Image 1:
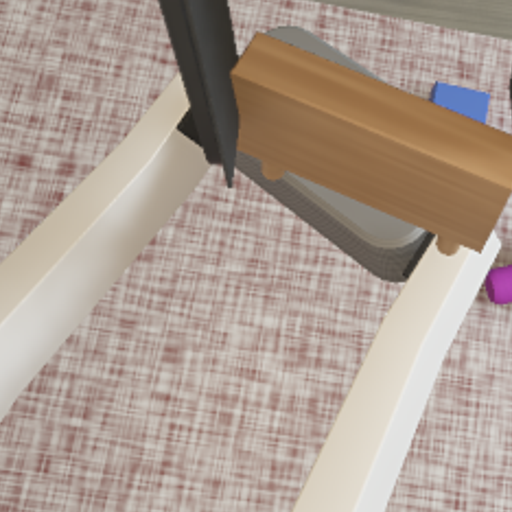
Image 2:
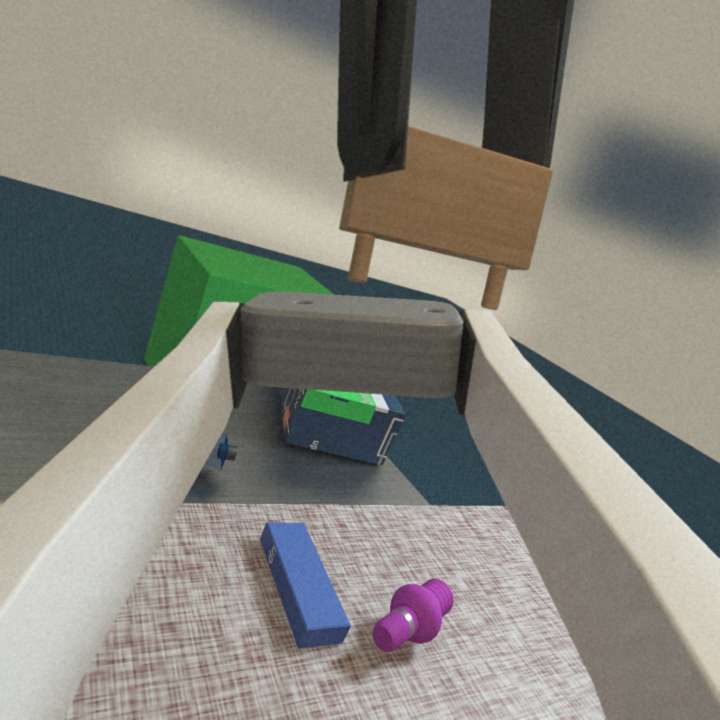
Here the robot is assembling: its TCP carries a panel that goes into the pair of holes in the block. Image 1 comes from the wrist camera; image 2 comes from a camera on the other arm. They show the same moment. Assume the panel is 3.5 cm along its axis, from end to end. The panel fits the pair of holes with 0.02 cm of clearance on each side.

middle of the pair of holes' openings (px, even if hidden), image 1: (344, 140)
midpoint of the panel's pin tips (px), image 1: (359, 207)
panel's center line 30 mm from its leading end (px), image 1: (376, 123)
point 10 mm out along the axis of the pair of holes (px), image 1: (337, 114)
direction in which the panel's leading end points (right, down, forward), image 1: [-0.11, 0.54, 0.83]
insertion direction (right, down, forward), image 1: [0.10, 0.52, 0.85]
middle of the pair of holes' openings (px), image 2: (368, 306)
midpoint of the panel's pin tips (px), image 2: (425, 296)
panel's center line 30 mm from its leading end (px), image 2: (453, 169)
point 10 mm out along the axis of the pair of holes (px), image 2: (370, 268)
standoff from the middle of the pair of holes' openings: 5 mm
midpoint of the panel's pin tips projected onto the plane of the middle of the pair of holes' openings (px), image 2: (423, 317)
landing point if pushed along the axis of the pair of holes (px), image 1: (362, 219)

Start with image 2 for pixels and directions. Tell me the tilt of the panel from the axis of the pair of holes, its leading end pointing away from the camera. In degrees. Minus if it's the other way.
-9

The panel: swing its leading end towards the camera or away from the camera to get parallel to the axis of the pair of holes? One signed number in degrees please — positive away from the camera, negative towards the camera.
9

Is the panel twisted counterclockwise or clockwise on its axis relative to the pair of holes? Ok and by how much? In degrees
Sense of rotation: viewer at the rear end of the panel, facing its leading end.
counterclockwise, 18 degrees

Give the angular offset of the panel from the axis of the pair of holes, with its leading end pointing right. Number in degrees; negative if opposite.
-8

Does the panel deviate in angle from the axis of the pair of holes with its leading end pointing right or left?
left

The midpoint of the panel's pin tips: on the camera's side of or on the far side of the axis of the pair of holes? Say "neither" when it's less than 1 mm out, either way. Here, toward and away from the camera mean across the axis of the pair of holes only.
camera's side

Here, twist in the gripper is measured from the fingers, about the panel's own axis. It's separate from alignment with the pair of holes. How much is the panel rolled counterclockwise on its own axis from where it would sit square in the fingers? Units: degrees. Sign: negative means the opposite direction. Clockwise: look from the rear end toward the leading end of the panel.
-23

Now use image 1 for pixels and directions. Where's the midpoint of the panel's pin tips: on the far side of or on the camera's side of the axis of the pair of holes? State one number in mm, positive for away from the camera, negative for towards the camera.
-18

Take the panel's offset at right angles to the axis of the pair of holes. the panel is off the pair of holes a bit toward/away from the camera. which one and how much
toward, 18 mm
